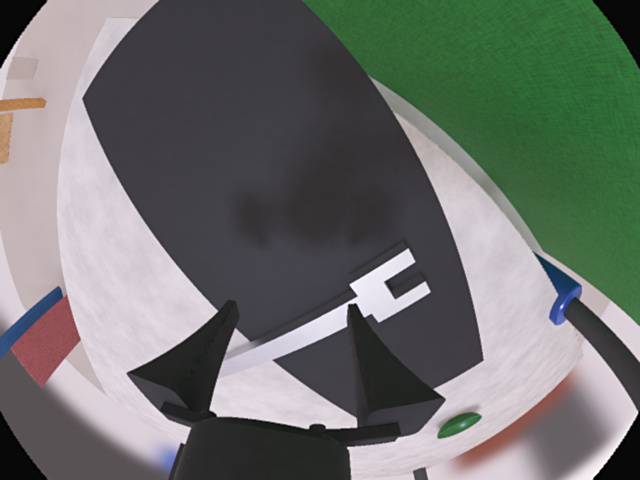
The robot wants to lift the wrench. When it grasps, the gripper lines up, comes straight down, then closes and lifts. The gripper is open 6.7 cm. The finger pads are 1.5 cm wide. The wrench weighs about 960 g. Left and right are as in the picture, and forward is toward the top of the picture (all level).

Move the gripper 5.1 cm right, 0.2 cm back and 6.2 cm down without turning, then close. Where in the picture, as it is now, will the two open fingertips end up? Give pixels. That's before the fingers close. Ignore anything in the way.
[320, 266] and [397, 265]

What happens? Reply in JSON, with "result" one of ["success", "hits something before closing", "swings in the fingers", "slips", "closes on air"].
{"result": "hits something before closing"}
